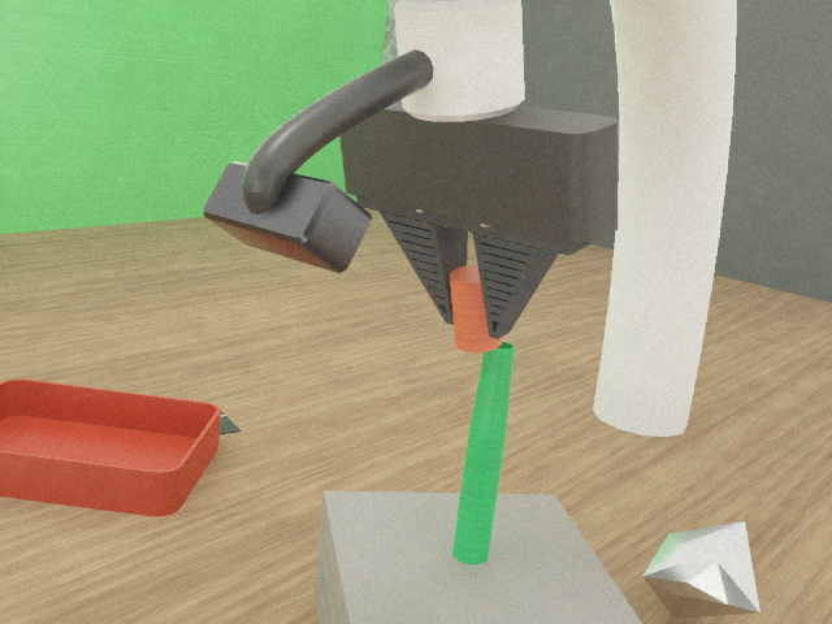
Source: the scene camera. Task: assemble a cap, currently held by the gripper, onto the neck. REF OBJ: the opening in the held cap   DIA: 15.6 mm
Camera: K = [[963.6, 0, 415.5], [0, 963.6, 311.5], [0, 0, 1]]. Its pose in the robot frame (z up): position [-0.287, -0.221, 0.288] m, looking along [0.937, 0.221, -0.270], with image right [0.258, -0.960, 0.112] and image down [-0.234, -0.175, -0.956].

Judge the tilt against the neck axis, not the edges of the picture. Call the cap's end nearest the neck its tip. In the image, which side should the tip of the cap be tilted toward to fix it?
Left

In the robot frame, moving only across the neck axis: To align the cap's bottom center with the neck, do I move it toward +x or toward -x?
+x

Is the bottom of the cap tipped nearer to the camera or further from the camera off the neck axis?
further

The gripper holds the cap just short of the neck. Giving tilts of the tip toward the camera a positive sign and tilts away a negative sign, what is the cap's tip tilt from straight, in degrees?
-10°

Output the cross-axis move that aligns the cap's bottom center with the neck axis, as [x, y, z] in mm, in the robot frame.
[15.8, -7.1, 0.0]

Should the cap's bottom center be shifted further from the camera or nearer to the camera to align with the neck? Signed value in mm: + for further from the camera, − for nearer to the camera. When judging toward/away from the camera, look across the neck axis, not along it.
15

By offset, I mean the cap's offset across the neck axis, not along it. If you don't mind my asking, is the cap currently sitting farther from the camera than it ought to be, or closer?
closer
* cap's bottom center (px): (478, 342)
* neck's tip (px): (500, 344)
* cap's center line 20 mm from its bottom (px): (476, 299)
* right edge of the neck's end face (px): (515, 347)
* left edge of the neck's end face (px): (484, 342)
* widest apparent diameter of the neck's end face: 31 px
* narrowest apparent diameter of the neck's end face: 9 px
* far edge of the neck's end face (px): (500, 340)
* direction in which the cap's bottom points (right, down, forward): [0.08, 0.91, 0.41]
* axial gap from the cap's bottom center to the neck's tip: 4 mm
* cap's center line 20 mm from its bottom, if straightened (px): (484, 297)
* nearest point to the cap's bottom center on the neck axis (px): (501, 335)
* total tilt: 14°
